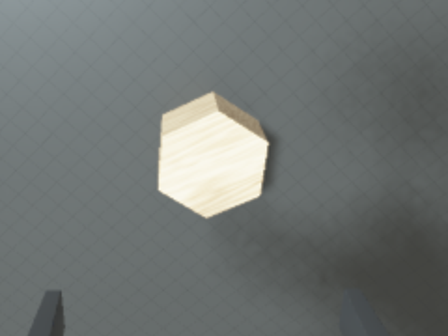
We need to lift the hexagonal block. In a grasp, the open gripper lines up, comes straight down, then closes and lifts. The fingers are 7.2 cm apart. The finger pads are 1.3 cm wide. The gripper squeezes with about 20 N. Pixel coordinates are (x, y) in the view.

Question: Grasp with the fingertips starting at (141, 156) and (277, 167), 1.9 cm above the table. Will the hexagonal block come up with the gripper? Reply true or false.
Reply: true
